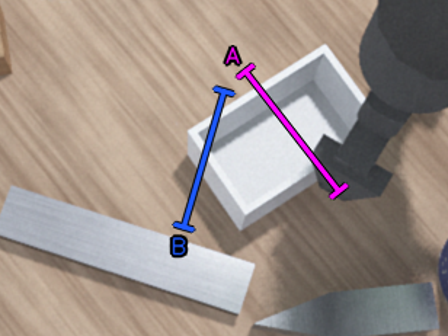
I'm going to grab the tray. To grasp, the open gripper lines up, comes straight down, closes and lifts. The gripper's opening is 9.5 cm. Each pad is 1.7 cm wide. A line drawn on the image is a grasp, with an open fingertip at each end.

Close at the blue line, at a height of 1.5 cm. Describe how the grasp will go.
It slips out as the fingers close.
